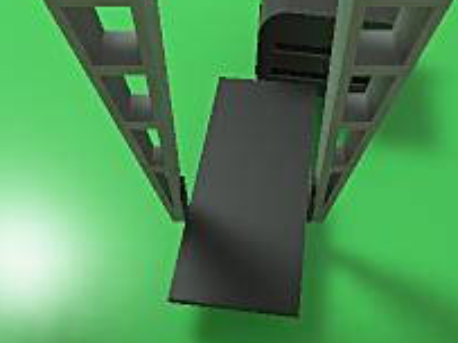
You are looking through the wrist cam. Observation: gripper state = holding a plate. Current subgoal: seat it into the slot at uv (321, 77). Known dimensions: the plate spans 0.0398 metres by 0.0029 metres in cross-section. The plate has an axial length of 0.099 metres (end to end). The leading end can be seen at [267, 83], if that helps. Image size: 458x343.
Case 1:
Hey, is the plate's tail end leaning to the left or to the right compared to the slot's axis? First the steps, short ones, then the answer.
Leading end at [267, 83]
50 mm back along its center line: [252, 179]
If it were straight, that would be at [259, 180]
The difference has a component of 6.3 px to the left
At about 2.82 px/mm, that's 6.3 / 2.82 = 2.2 mm
Its tail end leans asin(2.2 / 50) = 3° that way, so its leading end points to the right
Answer: Left
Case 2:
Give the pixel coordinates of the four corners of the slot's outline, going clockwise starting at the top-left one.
[272, 69], [371, 79], [369, 85], [271, 75]
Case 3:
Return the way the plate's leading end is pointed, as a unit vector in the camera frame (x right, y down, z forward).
[0.13, -0.83, 0.54]
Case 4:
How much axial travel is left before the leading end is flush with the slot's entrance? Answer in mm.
3.7 mm
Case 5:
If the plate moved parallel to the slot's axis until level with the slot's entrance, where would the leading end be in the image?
[268, 76]
